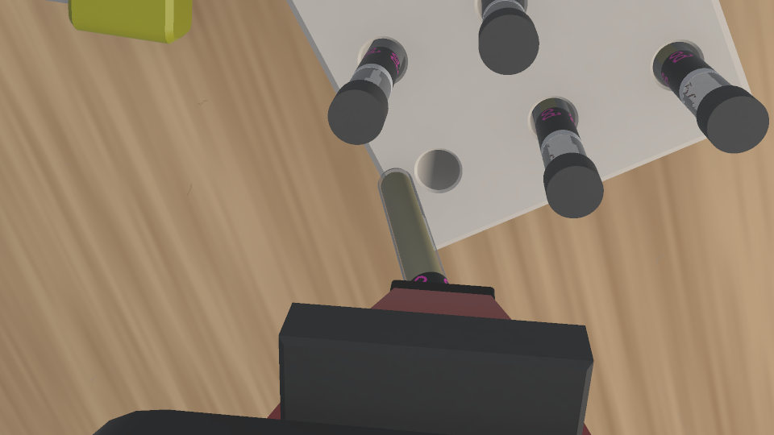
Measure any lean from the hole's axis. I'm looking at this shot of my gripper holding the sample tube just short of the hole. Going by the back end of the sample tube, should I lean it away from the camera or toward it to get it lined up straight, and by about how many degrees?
Toward the camera, 9°

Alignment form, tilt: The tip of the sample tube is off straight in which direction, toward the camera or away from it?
The tip is off straight by 9° toward the camera.

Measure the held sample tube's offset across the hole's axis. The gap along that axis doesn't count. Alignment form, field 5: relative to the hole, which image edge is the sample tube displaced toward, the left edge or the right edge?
Left edge

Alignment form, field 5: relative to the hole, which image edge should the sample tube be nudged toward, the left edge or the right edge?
Right edge

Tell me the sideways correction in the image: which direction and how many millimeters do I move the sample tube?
Right, 9.4 mm

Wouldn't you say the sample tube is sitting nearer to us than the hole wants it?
No

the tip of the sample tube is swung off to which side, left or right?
left

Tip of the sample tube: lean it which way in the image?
Right
